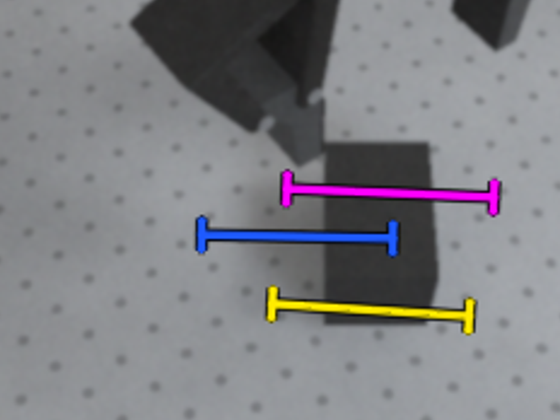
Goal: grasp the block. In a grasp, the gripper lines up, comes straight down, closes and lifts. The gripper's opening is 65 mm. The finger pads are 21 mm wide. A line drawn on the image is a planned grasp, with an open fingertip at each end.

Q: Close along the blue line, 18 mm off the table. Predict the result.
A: A finger hits the block on the way in.
